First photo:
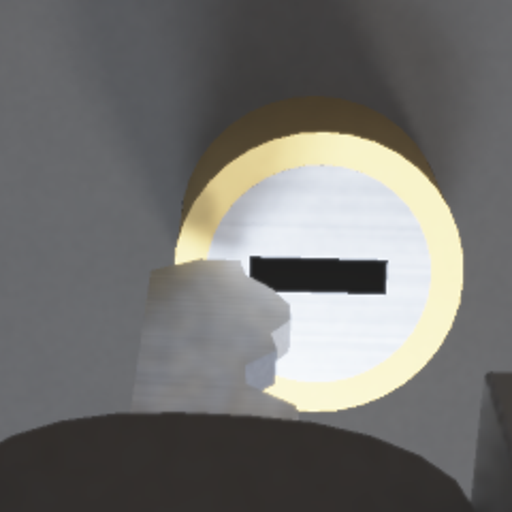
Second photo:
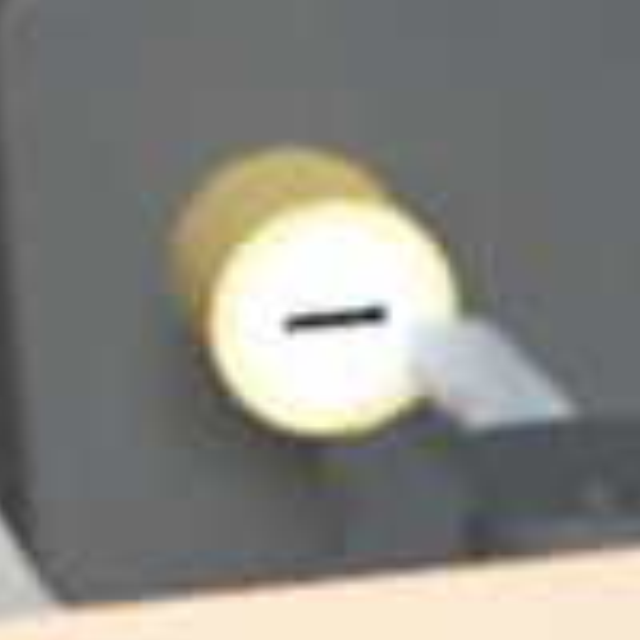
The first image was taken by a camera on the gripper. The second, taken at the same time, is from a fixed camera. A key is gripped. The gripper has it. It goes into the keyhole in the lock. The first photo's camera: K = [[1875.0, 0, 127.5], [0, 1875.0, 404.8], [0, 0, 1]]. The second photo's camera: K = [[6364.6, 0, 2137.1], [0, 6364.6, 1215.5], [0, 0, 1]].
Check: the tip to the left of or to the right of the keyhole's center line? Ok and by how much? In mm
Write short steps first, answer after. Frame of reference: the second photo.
Tip at (425, 329), keyhole at (335, 319)
Gap along the axis ≈ 2.7 mm
Pushed straight in, it lands at (415, 317)
Its miss has a component of 79.7 px right
Scale that way ≈ 12.68 px/mm
Offset = 79.7 / 12.68 = 6.3 mm
Answer: 6.3 mm right
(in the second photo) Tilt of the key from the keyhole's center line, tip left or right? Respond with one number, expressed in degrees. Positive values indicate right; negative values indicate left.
0
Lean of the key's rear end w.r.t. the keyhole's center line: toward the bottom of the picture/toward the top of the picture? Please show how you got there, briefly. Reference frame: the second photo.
Tip at (425, 329)
50 mm back along its center line: (617, 533)
If it were straight, that would be at (622, 561)
The difference has a component of 28.2 px toward the top of the picture
At about 12.56 px/mm, that's 28.2 / 12.56 = 2.2 mm
Its rear end leans asin(2.2 / 50) = 3° that way, so its tip points toward the bottom of the picture
Answer: Up
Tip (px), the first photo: (219, 274)
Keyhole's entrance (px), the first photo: (317, 275)
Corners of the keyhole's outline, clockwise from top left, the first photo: (249, 256), (387, 259), (385, 294), (248, 290)
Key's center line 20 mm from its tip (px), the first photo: (216, 386)
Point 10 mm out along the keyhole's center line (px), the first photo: (323, 318)
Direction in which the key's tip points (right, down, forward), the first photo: [0.05, -0.37, 0.93]
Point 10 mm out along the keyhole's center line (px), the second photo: (370, 362)
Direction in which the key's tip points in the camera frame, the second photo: [-0.49, -0.41, 0.77]
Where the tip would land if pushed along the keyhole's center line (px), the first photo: (220, 263)
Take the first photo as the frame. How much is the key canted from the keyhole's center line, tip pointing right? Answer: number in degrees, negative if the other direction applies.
0
